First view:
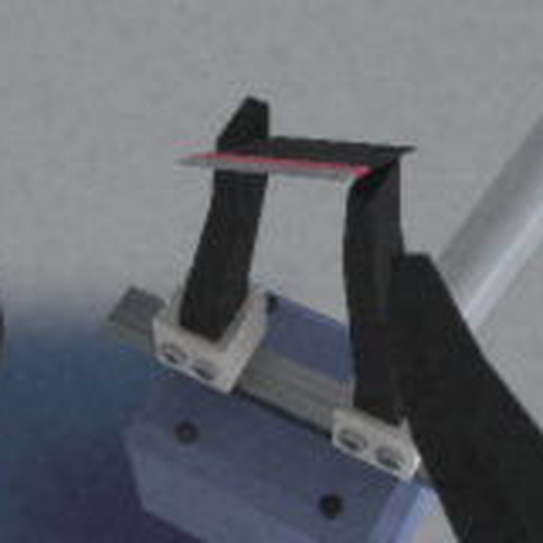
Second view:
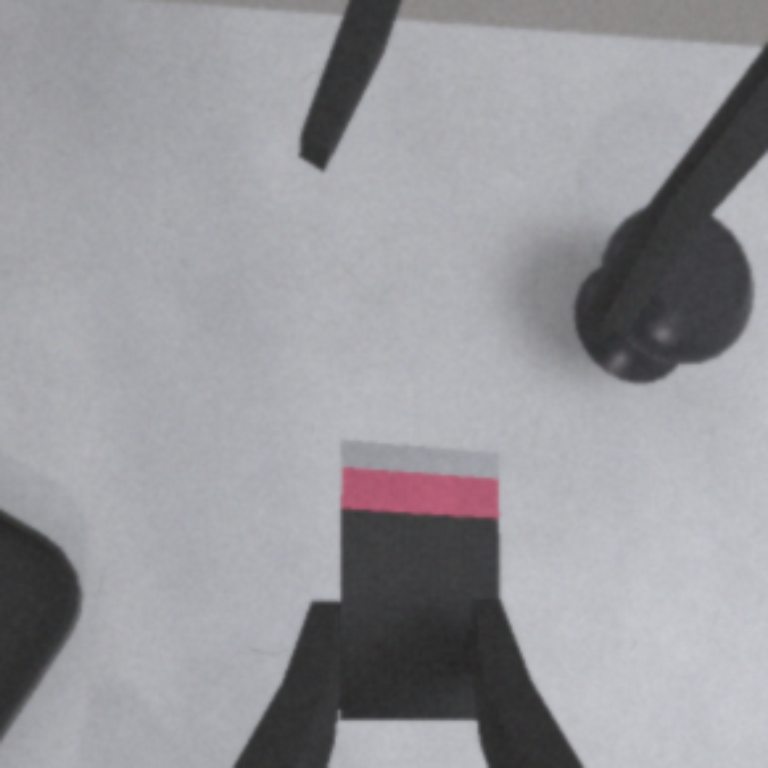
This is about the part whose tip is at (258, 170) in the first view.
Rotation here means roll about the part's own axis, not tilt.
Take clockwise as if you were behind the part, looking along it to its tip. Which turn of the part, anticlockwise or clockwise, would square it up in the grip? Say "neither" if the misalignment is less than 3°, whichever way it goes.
Anticlockwise
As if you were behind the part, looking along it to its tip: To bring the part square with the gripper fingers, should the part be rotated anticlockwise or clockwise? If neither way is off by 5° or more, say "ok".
Anticlockwise
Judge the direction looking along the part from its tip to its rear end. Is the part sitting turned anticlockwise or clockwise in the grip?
Anticlockwise
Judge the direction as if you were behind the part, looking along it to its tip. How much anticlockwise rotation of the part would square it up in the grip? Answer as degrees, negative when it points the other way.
15.6
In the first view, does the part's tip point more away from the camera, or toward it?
Toward
